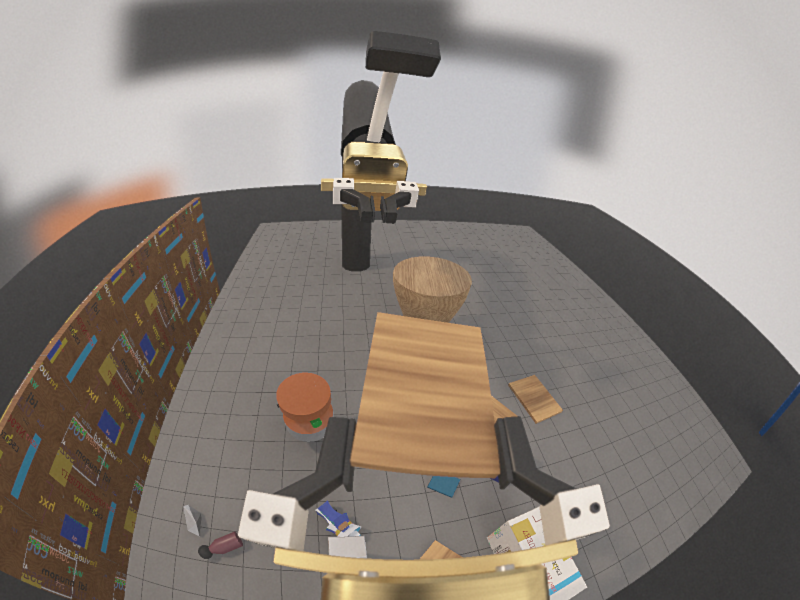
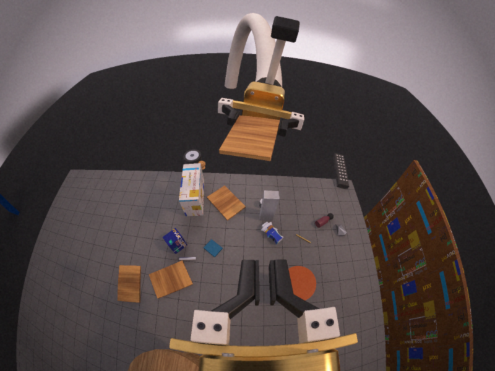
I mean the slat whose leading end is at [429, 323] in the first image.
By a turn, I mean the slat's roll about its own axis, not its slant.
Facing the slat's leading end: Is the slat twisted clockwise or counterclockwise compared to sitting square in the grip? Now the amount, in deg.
counterclockwise, 8°

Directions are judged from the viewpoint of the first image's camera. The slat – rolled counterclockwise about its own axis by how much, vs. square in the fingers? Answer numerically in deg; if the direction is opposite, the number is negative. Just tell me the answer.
-8
